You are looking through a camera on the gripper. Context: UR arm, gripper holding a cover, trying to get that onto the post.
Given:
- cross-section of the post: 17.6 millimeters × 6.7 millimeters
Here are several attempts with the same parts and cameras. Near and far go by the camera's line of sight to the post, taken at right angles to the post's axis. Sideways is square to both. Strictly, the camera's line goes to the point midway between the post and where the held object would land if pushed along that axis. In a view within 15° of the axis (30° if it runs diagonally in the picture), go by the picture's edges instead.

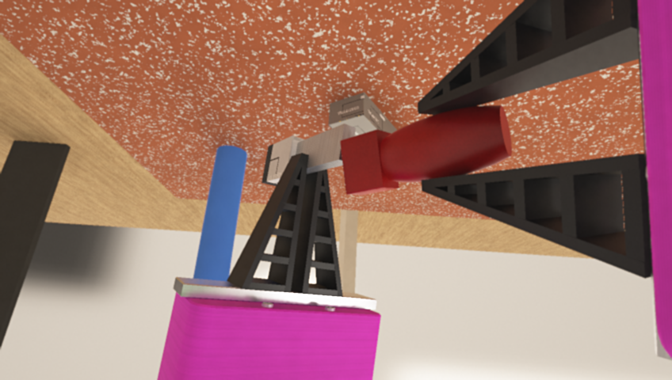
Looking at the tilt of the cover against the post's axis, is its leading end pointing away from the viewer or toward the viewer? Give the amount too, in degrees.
20 degrees toward
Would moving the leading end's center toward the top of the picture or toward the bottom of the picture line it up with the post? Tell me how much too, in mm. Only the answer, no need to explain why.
11.5 mm up
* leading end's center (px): [351, 168]
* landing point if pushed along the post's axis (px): [347, 169]

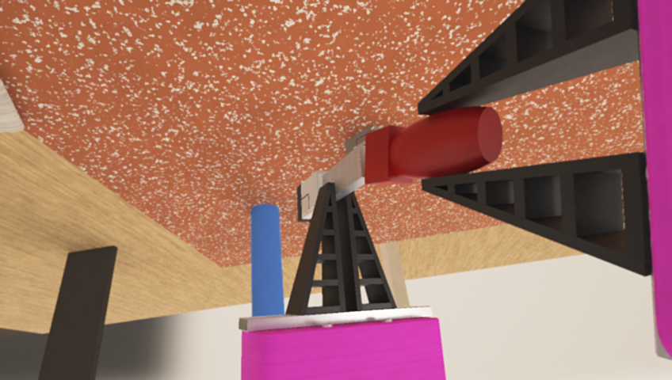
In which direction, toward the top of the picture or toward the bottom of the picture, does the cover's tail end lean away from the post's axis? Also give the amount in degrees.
13 degrees down
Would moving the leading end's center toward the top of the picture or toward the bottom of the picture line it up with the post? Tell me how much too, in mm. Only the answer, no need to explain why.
2.4 mm up
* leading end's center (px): [376, 159]
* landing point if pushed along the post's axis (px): [366, 166]

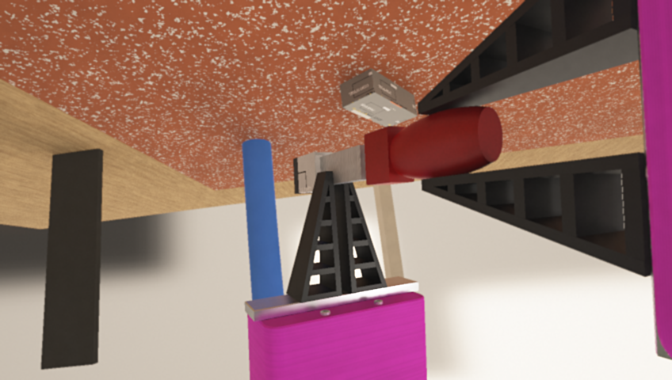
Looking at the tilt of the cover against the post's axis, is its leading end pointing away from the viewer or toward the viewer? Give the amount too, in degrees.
0 degrees
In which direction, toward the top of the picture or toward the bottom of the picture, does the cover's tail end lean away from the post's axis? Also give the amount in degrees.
0 degrees
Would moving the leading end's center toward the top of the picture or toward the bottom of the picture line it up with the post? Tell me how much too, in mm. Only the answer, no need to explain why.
0.0 mm
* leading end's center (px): [376, 159]
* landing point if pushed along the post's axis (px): [366, 162]

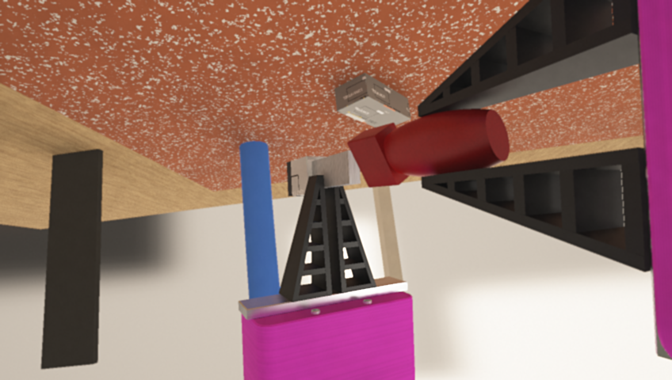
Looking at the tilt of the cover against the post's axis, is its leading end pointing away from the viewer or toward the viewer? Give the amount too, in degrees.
8 degrees toward
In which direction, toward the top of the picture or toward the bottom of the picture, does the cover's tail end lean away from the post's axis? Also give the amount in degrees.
2 degrees down
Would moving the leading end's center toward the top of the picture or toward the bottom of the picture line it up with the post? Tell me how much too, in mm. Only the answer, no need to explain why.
2.5 mm down
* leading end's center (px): [366, 159]
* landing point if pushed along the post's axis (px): [347, 163]

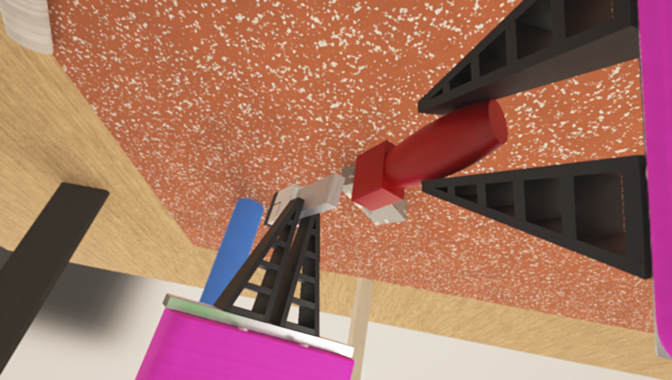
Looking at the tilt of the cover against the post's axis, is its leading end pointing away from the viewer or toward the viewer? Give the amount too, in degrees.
11 degrees toward
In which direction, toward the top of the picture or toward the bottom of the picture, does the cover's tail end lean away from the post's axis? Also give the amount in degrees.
4 degrees up
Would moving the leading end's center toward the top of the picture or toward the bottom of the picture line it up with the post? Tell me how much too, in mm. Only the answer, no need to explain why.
1.8 mm up
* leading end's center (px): [364, 183]
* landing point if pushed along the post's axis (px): [336, 193]

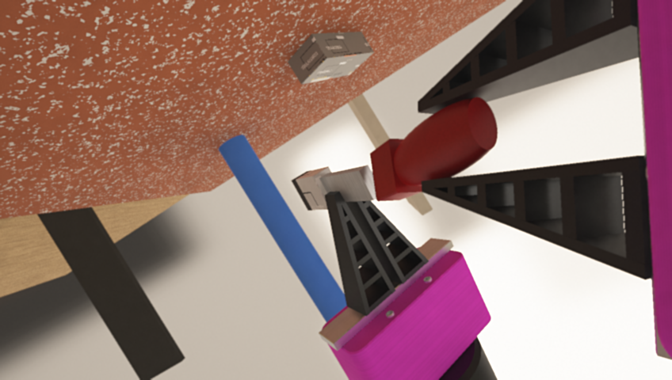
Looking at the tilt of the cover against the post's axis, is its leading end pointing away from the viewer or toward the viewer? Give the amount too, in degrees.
5 degrees away
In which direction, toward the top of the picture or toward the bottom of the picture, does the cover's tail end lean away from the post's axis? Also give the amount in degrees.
11 degrees up
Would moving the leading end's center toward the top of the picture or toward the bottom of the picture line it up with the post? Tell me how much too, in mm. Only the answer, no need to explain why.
2.0 mm down
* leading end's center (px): [385, 176]
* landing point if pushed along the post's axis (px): [371, 178]
